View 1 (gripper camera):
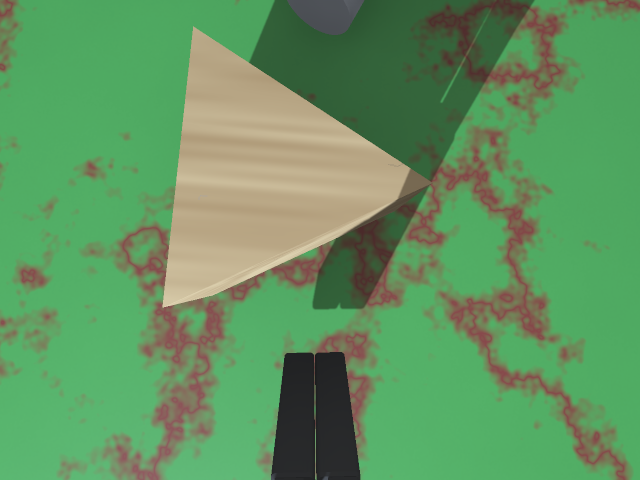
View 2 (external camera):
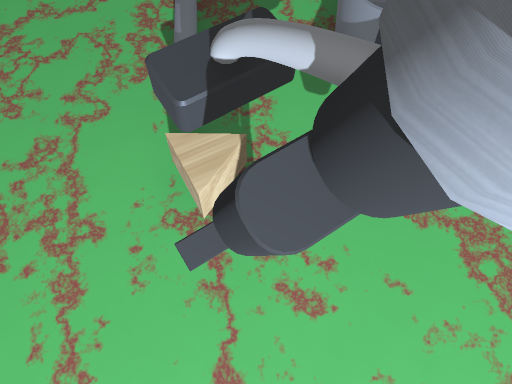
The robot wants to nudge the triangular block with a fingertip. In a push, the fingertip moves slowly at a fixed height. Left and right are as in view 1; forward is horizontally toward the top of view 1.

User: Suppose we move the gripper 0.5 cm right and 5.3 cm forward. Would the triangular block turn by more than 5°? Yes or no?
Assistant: Yes
